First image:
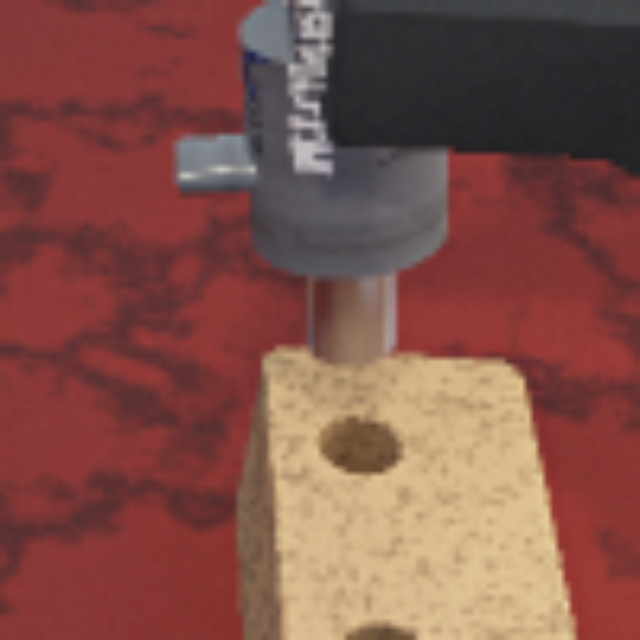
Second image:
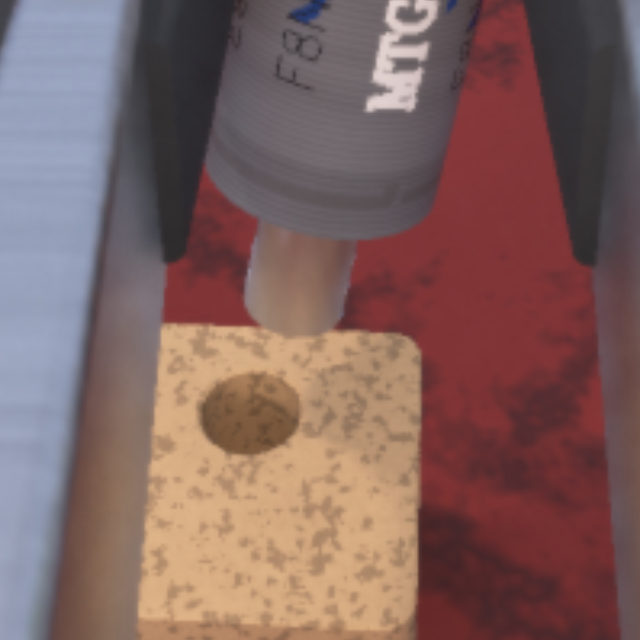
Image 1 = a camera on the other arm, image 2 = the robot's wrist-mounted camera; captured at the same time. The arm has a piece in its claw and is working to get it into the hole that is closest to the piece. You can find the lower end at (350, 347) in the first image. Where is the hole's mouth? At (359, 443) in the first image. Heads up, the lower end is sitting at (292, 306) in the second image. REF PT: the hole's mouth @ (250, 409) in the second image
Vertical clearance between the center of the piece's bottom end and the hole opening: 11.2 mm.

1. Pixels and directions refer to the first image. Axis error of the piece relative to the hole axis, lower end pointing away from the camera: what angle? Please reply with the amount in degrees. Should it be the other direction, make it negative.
-8
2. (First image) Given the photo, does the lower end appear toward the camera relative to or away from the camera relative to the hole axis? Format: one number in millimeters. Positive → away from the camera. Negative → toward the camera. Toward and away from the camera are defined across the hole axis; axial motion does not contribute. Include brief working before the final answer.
The first image: lower end at (350, 347), hole at (359, 443)
The second image: lower end at (292, 306), hole at (250, 409)
Let g be the gap along the axis, d the offset away from the first image's camera, and s the offset to the right in the first image
s ≈ -3.6 mm
In the first image it looks 10.5 mm out along the axis: 0.73 g + 0.68 d + 0.01 s = 10.5
In the second image it looks 4.5 mm across the axis (right is positive): 0.91 d - 0.41 s = 4.5
Solving: g = 11.3 mm, d = 3.3 mm
=> 3.3
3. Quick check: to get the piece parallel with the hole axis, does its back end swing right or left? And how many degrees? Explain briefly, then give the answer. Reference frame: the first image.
Lower end at (350, 347)
20 mm back along its center line: (346, 190)
If it were straight, that would be at (383, 208)
The difference has a component of 40.1 px left
At about 9.3 px/mm, that's 40.1 / 9.3 = 4.3 mm
Its back end leans asin(4.3 / 20) = 12° that way, so its lower end points right
=> right, 12°
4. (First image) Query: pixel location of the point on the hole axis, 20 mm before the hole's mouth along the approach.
(391, 314)
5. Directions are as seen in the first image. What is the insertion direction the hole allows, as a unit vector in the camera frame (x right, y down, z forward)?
[-0.05, 0.69, 0.72]
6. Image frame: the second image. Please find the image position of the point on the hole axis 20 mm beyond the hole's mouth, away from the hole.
(241, 255)
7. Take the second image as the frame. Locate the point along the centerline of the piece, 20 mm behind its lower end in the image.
(331, 122)
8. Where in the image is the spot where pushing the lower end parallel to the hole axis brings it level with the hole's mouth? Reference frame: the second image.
(295, 389)
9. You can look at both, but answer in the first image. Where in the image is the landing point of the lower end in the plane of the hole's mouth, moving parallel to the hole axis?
(334, 418)
